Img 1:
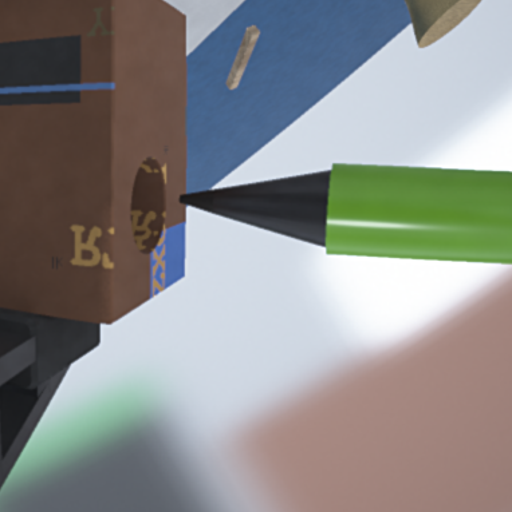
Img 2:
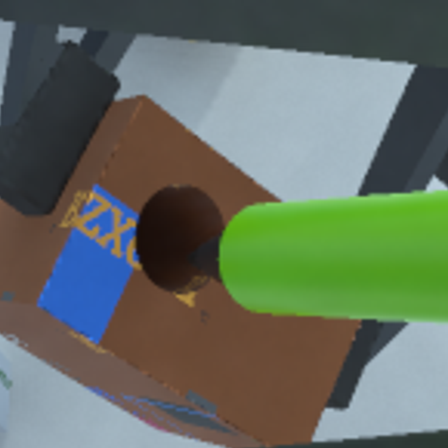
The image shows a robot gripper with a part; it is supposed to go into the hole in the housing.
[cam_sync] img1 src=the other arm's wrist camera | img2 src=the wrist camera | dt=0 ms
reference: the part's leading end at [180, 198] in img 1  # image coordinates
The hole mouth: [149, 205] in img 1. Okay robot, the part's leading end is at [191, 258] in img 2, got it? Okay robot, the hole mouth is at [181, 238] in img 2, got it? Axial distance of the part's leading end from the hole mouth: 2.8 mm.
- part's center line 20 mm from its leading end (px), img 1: [370, 211]
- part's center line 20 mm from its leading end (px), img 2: [287, 258]
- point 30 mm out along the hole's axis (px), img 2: [342, 238]
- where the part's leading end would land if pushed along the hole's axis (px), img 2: [178, 258]
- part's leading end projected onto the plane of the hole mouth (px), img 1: [155, 197]
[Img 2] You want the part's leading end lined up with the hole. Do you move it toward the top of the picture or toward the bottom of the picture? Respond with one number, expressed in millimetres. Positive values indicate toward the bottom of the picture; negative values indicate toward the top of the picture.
-1.8
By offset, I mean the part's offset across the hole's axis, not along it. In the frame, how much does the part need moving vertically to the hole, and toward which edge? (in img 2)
1.8 mm, toward the top edge
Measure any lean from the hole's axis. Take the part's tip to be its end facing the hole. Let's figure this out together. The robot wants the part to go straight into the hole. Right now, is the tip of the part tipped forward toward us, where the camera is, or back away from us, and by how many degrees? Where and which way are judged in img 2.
Back away from us, 2 degrees.
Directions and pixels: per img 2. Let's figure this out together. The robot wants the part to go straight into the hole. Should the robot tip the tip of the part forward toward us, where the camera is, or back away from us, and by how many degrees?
Forward toward us, 2 degrees.
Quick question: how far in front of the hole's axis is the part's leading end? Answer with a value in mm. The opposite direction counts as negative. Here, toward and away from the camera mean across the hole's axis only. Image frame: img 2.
0.3
